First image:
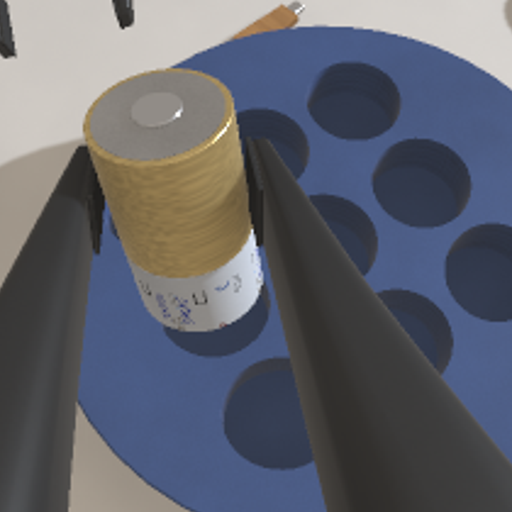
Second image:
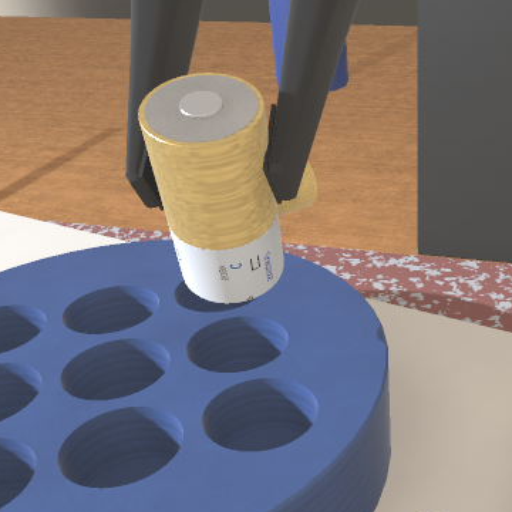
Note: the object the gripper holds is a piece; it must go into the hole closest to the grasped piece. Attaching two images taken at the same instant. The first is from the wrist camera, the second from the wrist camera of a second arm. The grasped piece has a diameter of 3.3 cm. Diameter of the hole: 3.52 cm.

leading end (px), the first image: (201, 282)
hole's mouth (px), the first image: (213, 303)
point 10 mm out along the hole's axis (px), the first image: (211, 293)
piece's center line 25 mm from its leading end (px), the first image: (185, 223)
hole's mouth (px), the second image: (237, 342)
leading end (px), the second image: (233, 266)
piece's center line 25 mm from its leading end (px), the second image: (222, 209)
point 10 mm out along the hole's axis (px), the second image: (233, 318)
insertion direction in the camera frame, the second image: [0.03, 0.84, 0.55]
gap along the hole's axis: 29 mm
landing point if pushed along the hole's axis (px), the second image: (245, 338)
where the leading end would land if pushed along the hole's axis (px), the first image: (207, 312)
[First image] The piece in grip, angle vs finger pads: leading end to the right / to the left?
right
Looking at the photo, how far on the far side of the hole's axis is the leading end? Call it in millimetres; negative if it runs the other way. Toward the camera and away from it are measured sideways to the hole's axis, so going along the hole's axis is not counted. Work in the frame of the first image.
-2
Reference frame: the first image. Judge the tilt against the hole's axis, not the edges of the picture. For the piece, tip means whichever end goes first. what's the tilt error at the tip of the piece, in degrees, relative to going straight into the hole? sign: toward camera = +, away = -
+18.5°
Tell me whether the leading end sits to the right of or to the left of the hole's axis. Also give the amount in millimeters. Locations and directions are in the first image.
left, 2 mm
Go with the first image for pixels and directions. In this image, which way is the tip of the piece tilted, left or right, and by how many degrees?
Right, 2.5 degrees
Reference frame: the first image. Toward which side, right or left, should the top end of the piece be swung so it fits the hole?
right
